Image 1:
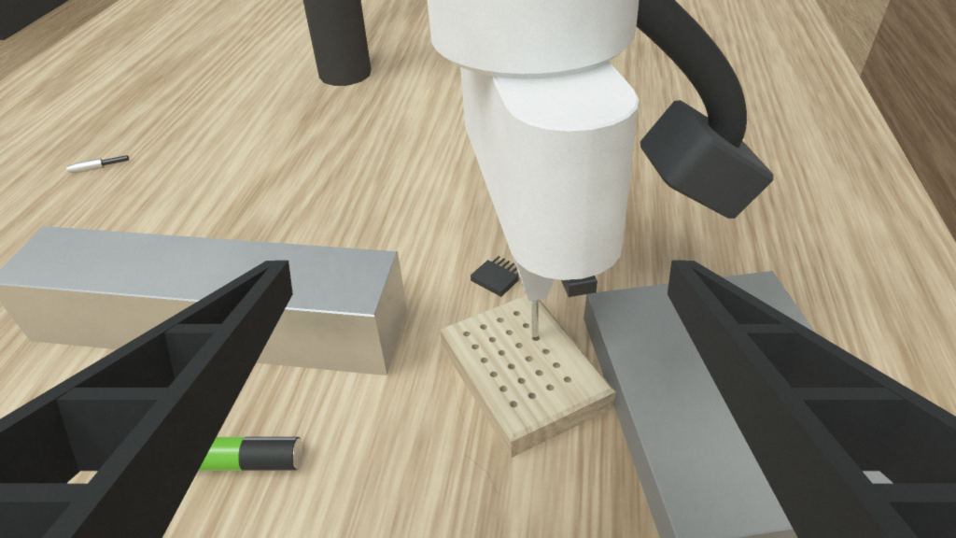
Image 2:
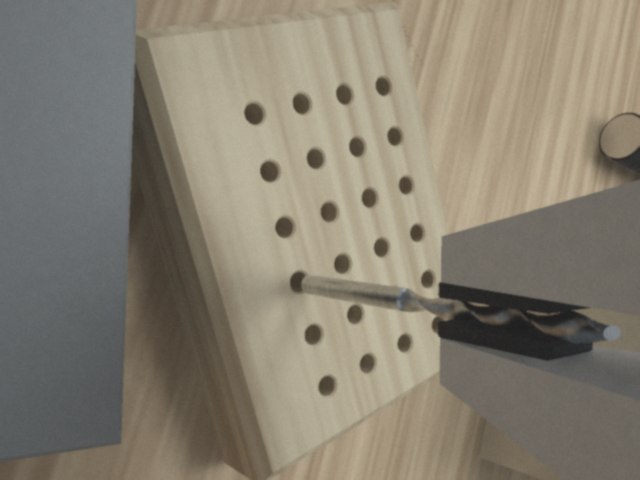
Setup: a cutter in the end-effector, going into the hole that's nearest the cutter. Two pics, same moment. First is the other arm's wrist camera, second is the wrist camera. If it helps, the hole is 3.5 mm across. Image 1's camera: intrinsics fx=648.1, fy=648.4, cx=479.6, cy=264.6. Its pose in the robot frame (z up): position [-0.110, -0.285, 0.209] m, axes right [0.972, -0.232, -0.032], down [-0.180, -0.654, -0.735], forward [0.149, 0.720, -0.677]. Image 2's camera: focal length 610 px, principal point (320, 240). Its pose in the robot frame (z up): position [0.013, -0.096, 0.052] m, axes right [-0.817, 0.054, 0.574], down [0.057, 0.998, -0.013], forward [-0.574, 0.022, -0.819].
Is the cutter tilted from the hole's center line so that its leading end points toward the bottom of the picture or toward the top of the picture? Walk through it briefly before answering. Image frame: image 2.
Leading end at (308, 284)
50 mm back along its center line: (597, 330)
If it were straight, that would be at (593, 308)
The difference has a component of 22.3 px toward the bottom of the picture
At about 10.23 px/mm, that's 22.3 / 10.23 = 2.2 mm
Its tail end leans asin(2.2 / 50) = 3° that way, so its leading end points toward the top of the picture
Answer: up
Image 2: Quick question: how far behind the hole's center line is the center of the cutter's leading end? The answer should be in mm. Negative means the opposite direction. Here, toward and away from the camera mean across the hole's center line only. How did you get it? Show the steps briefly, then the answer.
Image 2: leading end at (308, 284), hole at (299, 282)
Image 1: leading end at (534, 335), hole at (536, 337)
Let g be the gap along the axis, d the offset away from image 2's camera, and s the offset downward in image 2
s ≈ 0.2 mm
In image 2 it looks 1.4 mm out along the axis: 0.55 g + 0.84 d = 1.4
In image 1 it looks 1.3 mm out along the axis: 0.66 g - 0.12 d + 0.75 s = 1.3
Solving: g = 1.8 mm, d = 0.5 mm
Answer: 0.5
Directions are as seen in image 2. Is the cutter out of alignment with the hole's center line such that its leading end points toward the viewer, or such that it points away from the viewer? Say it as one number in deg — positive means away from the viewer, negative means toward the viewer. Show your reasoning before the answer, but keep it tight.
Leading end at (308, 284)
50 mm back along its center line: (597, 330)
If it were straight, that would be at (593, 308)
The difference has a component of 5.4 px away from the viewer
At about 5.69 px/mm, that's 5.4 / 5.69 = 0.9 mm
Its tail end leans asin(0.9 / 50) = 1° that way, so its leading end points toward the viewer
Answer: -1
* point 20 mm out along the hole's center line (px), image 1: (537, 309)
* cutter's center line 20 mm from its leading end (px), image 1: (534, 305)
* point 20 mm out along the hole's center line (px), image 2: (377, 288)
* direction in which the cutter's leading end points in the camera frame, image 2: [-0.59, -0.03, 0.81]
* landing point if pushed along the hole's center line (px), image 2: (302, 283)
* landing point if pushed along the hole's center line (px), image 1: (534, 337)
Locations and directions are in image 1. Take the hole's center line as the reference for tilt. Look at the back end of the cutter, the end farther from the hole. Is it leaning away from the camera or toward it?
Away
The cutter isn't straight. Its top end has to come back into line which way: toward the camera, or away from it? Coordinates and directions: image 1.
toward
